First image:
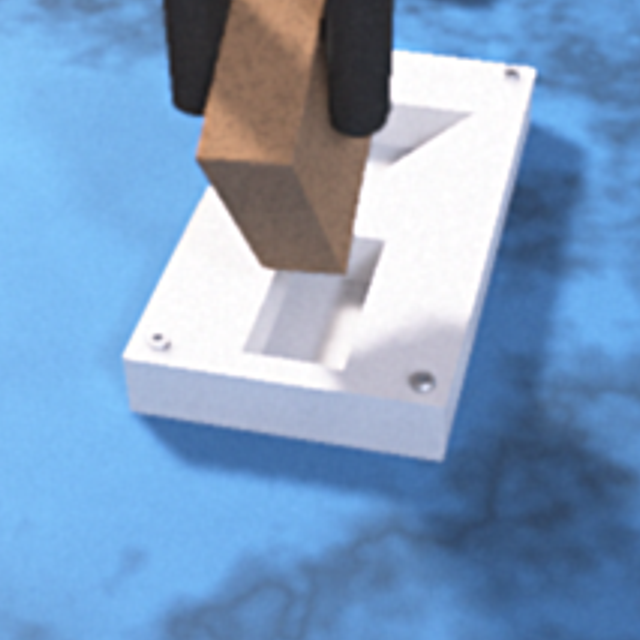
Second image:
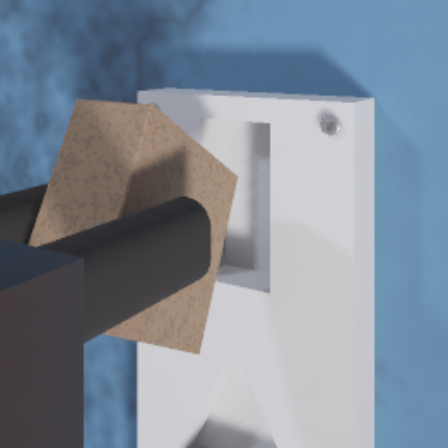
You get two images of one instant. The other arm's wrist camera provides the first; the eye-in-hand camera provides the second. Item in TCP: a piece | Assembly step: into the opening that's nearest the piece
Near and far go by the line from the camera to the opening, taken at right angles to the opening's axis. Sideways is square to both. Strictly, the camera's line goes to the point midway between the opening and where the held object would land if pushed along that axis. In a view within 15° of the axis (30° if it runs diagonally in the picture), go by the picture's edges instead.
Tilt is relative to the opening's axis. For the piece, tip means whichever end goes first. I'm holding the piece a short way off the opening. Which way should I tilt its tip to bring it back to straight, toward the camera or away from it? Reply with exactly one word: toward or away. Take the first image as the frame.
toward
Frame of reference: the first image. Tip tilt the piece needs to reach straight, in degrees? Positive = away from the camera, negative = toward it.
-26°
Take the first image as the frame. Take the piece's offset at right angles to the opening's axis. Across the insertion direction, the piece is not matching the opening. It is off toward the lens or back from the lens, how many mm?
Back from the lens, 7.2 mm.
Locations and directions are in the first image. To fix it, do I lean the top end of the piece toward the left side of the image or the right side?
Right side
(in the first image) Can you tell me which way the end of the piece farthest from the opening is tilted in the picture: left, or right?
Left
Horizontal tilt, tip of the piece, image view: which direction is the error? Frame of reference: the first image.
Right
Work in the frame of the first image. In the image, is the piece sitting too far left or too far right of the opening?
Right
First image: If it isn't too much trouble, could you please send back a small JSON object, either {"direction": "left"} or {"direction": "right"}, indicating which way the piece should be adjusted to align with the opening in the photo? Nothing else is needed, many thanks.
{"direction": "left"}
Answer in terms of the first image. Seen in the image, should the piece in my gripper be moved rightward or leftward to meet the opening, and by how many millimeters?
Leftward, 1.4 mm
